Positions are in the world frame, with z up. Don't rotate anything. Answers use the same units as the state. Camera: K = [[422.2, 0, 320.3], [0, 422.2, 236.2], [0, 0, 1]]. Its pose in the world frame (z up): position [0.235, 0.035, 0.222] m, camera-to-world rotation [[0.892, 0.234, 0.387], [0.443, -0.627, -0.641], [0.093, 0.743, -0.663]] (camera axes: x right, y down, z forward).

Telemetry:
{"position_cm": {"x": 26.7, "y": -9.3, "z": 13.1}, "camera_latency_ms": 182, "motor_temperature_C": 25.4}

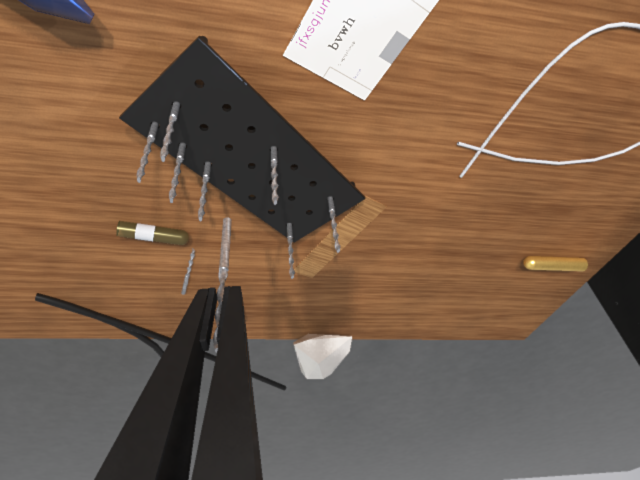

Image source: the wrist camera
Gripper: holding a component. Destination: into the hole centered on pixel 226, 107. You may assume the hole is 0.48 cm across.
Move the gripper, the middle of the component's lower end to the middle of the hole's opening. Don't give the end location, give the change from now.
{"x": -0.6, "y": 0.5, "z": -7.7}
